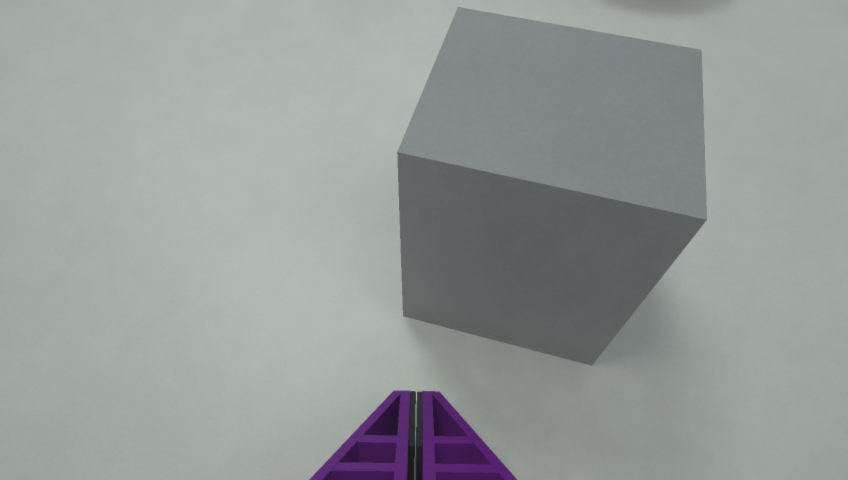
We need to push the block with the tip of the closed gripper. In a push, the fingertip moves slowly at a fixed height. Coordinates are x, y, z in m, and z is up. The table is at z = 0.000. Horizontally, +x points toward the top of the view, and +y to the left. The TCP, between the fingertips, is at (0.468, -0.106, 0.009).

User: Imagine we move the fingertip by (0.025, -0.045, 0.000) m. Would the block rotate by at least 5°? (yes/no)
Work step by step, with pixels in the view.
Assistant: The push goes from (416, 411) to (601, 309).
In the view, it goes mostly right.
The center of mass is at (530, 202). Projected to the push's height, it's at (515, 252).
The push's line passes below the center of mass.
Pushing right, below the center of mass, turns it counterclockwise.
Answer: yes

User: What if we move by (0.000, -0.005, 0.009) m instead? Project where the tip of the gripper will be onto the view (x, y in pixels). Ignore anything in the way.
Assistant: (438, 398)

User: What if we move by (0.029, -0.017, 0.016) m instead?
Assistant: (493, 258)

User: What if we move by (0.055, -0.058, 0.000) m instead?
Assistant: (629, 209)
